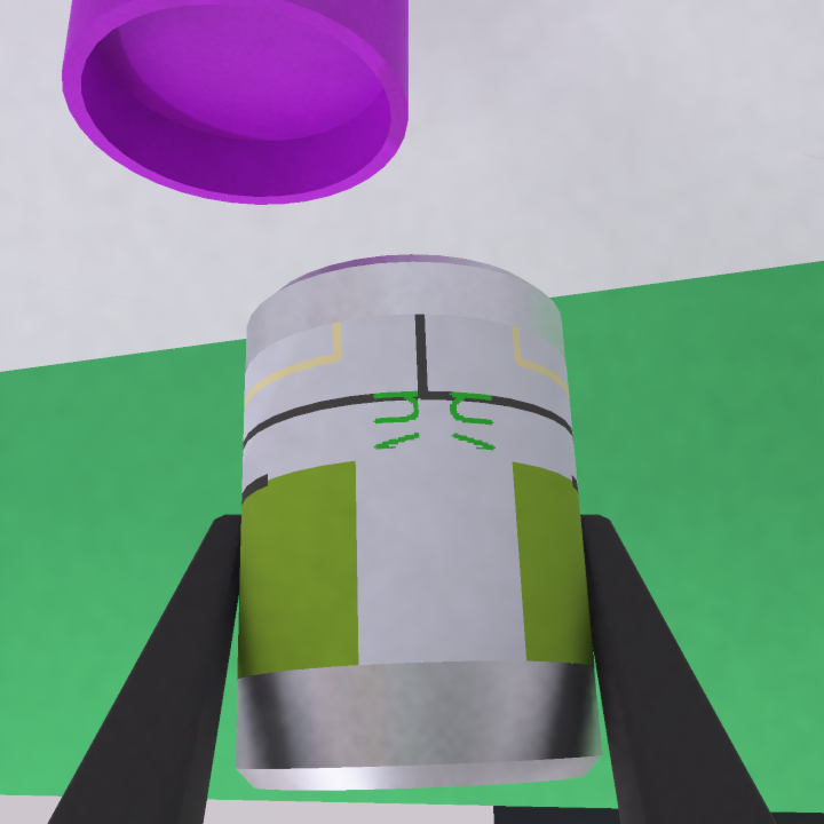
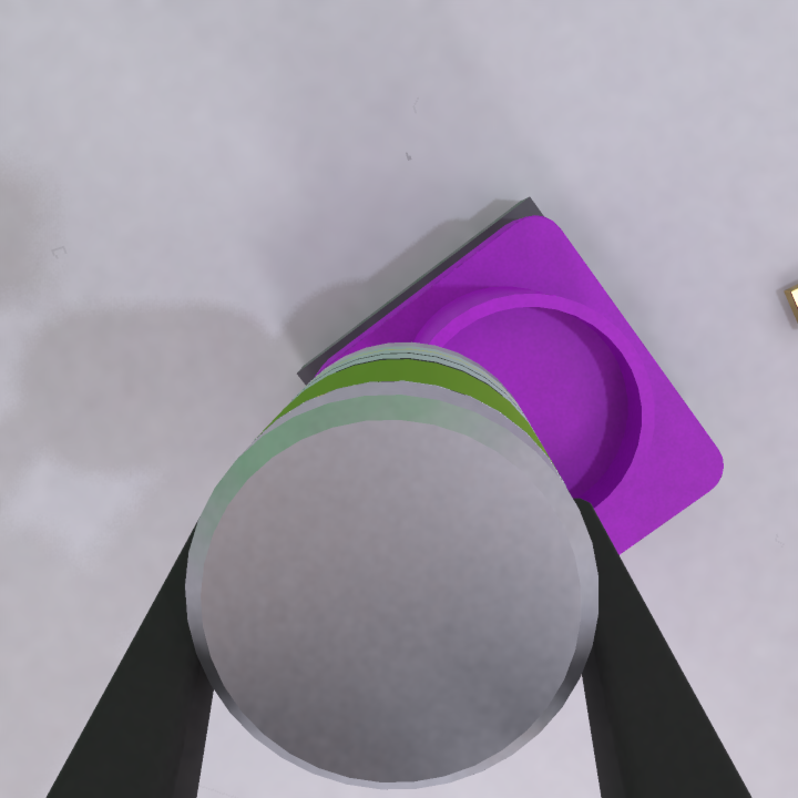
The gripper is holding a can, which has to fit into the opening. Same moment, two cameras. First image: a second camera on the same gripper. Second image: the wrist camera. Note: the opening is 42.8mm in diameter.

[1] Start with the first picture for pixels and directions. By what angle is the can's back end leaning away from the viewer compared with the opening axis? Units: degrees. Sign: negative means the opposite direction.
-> 0
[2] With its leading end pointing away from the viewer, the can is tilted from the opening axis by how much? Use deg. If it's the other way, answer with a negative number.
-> 0
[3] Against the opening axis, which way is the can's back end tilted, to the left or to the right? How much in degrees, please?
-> 2° right
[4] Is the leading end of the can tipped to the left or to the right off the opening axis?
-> left
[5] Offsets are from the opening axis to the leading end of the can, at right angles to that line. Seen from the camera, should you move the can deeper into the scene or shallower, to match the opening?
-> Deeper
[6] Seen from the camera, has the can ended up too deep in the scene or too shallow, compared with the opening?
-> Too shallow
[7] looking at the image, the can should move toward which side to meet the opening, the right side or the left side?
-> the left side
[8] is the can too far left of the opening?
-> no
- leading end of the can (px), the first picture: (404, 322)
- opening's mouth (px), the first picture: (239, 115)
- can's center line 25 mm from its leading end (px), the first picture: (410, 513)
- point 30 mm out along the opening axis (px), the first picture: (226, 308)
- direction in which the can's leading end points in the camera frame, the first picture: [-0.03, -0.94, 0.33]
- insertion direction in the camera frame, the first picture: [0.00, -0.95, 0.32]
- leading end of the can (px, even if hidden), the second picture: (405, 470)
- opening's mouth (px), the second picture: (528, 420)
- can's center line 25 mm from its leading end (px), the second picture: (400, 516)
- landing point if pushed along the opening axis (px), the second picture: (404, 430)
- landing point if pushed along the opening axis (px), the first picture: (404, 106)
